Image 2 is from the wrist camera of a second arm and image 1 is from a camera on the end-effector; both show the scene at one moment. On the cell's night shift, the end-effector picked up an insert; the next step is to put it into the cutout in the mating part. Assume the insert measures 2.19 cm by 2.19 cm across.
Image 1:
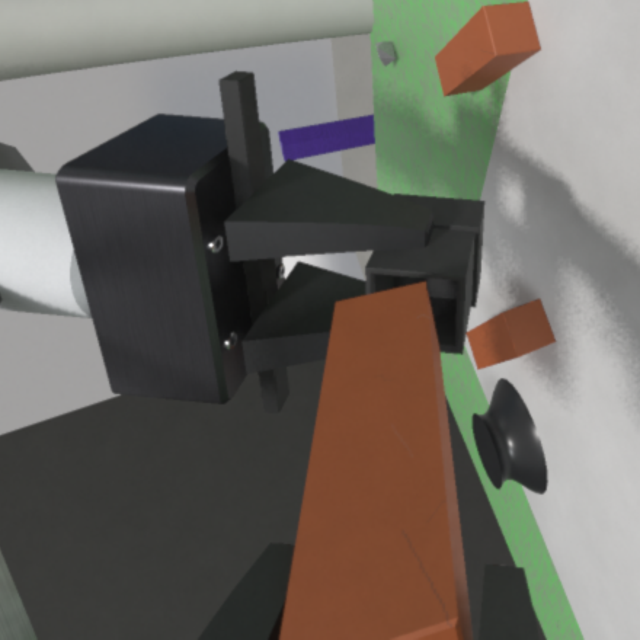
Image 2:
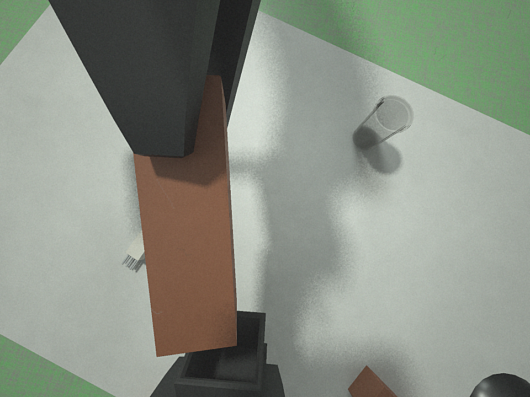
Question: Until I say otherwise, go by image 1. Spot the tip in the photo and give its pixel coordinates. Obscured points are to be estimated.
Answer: (389, 327)

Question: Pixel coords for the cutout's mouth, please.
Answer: (415, 313)

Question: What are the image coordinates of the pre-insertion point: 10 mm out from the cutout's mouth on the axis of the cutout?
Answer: (407, 339)

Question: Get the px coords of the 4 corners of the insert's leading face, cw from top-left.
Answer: (338, 302), (423, 282), (437, 350), (356, 370)

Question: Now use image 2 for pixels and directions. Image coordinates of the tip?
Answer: (203, 324)

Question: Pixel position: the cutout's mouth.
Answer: (227, 341)

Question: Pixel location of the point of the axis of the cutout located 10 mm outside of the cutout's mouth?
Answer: (226, 323)

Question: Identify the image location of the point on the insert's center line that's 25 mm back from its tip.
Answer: (198, 253)

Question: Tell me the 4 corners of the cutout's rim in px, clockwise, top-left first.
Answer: (206, 312), (260, 316), (254, 381), (184, 374)

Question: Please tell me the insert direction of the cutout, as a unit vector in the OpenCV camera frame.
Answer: [-0.04, 0.93, 0.37]

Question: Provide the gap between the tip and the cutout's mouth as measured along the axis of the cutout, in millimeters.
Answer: 13.2

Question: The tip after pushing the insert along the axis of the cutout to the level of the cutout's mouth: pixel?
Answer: (206, 350)

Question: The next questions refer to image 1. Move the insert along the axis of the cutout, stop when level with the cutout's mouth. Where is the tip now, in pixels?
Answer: (402, 292)

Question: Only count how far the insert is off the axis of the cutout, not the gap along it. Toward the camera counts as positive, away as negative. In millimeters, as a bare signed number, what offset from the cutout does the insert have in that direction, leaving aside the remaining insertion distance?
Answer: 5.6

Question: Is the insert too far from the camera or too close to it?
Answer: Too close to the camera, by 5.6 mm.

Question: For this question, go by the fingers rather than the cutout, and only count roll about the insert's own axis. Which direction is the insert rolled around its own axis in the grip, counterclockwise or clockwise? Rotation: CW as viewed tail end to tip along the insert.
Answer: counterclockwise

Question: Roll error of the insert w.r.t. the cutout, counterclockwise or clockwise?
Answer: counterclockwise

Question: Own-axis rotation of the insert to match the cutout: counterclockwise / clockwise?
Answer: clockwise

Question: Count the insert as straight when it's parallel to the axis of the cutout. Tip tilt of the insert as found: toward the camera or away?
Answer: As found, the tip is tilted 9° away from the camera.

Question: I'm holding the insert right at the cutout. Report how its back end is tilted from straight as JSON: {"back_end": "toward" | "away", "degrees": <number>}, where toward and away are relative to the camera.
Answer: {"back_end": "toward", "degrees": 9}

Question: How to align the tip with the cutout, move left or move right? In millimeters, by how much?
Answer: 5.2 mm right

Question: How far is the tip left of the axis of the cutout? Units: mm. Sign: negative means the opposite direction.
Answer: 5.2

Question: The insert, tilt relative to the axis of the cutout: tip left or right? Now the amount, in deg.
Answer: 12° left

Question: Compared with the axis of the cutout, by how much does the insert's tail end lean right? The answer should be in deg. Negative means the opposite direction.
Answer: 12
